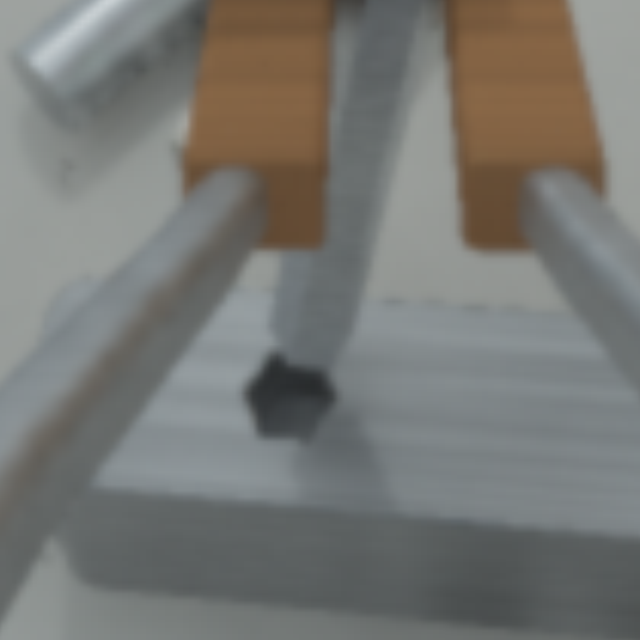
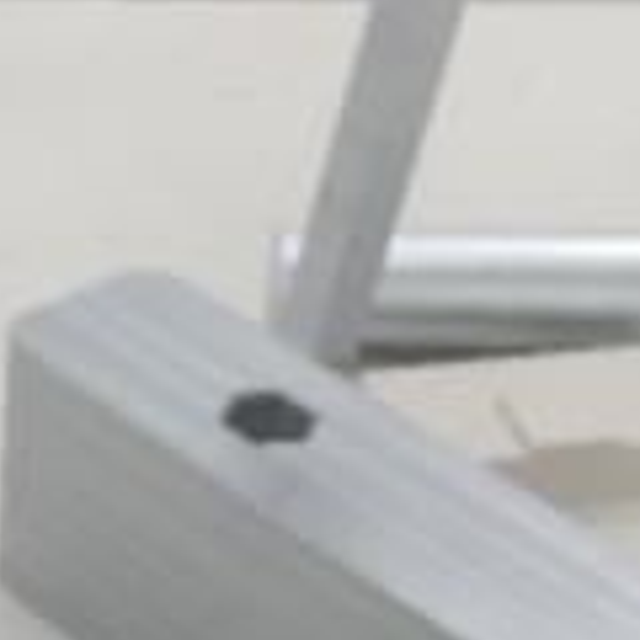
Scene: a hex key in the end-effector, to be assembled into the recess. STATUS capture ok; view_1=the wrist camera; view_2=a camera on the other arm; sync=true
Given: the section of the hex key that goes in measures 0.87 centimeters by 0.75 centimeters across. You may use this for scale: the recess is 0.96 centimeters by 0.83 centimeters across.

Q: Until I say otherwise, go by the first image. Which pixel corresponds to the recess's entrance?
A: [289, 393]
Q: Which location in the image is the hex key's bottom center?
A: [310, 331]
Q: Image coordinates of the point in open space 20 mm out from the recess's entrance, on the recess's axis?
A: [269, 304]
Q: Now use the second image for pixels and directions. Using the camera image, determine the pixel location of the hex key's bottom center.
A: [318, 335]
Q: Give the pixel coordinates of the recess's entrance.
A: [268, 416]
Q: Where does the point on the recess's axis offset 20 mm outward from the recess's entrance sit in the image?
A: [290, 226]
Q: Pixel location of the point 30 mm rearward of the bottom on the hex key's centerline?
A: [400, 62]
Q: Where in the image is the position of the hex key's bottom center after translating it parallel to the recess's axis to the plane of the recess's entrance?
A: [307, 420]
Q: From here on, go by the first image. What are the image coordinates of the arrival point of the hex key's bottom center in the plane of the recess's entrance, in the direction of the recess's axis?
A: [318, 371]
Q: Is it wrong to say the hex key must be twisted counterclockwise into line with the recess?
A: Yes
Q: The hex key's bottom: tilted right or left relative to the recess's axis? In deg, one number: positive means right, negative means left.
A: -10
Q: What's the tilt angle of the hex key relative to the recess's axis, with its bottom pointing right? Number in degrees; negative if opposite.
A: -10
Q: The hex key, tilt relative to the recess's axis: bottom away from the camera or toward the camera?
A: away
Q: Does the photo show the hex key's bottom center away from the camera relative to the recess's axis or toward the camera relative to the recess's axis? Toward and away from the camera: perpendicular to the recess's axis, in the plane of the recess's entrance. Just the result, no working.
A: away
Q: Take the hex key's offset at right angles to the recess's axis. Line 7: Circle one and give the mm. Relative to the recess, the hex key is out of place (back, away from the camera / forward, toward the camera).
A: Back, away from the camera, 1.4 mm
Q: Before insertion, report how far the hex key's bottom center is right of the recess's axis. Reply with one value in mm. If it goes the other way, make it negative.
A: 3.4
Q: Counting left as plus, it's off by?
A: -3.4 mm
